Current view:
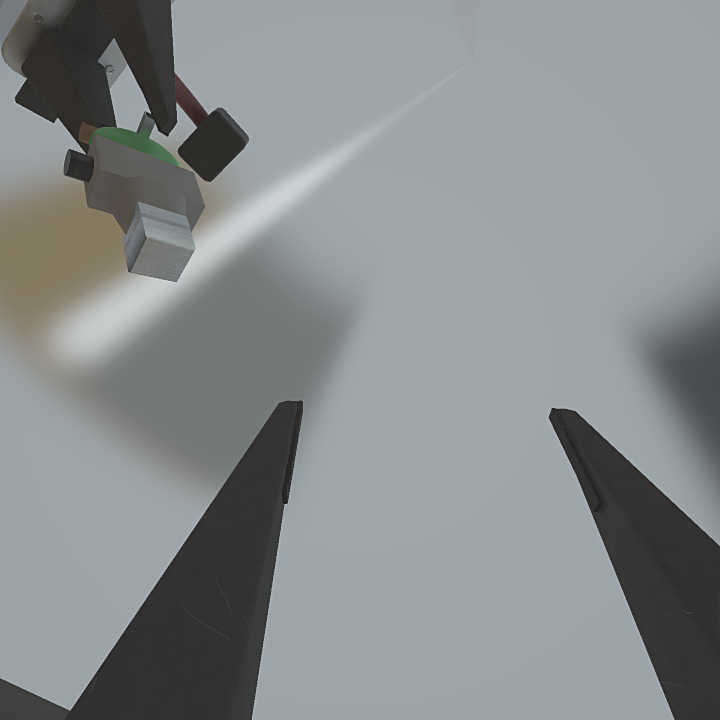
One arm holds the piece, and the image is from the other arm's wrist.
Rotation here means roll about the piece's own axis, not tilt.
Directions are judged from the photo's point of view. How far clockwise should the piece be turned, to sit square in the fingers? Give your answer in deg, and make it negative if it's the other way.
13.9
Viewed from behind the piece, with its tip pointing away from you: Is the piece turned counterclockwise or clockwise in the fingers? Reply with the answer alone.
clockwise
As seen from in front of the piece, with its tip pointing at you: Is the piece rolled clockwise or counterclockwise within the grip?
counterclockwise
